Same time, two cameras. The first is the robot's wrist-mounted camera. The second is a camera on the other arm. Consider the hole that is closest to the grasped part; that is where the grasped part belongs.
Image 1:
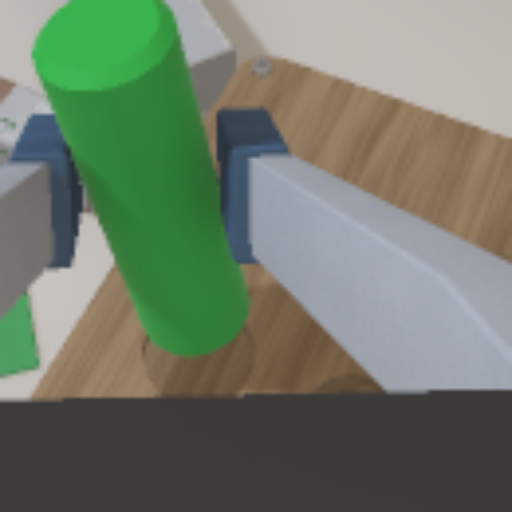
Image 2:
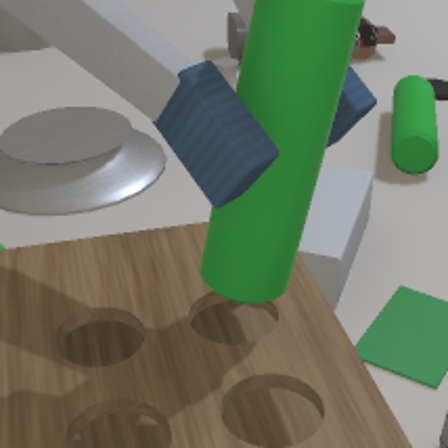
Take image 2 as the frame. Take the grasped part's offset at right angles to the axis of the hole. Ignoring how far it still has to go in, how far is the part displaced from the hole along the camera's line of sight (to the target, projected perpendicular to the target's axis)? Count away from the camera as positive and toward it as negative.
-2 mm
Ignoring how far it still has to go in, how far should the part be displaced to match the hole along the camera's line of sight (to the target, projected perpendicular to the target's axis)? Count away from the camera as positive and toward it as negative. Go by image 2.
+2 mm
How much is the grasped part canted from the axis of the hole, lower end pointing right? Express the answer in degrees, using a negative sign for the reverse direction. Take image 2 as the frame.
-11
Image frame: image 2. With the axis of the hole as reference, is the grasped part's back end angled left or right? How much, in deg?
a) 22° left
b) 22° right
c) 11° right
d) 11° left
c
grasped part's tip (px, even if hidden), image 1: (195, 310)
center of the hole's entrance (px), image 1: (198, 351)
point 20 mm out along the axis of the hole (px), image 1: (195, 306)
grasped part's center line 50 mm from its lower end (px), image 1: (137, 138)
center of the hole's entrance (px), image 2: (233, 315)
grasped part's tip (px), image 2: (242, 282)
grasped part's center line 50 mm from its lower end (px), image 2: (289, 87)
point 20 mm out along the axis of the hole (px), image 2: (233, 248)
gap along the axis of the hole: 12 mm
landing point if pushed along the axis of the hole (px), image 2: (242, 320)
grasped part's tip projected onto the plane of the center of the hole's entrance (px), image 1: (197, 336)
